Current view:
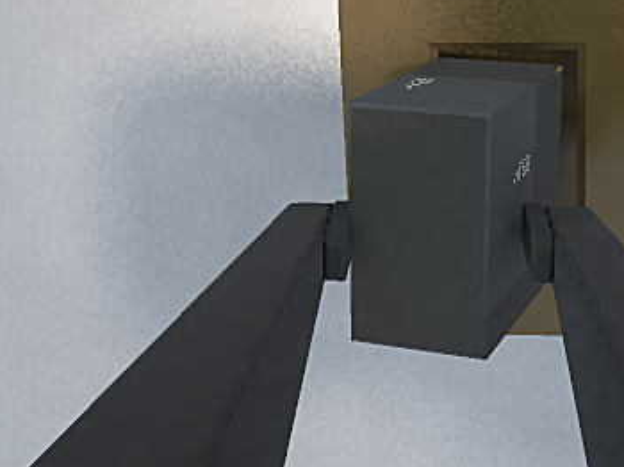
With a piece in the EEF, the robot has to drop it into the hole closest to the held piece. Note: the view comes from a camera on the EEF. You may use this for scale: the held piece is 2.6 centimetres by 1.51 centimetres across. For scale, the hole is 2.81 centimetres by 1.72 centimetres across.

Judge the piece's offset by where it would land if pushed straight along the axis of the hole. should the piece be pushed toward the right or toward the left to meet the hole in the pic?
toward the right

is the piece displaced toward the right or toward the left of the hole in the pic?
toward the left

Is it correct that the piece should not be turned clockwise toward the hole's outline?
Yes

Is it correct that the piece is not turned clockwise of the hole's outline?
No

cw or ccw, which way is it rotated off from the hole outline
cw

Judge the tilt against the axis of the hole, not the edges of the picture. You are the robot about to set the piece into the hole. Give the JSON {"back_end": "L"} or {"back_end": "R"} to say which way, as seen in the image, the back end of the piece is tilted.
{"back_end": "L"}

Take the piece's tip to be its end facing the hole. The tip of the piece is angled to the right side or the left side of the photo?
It is angled to the right side.
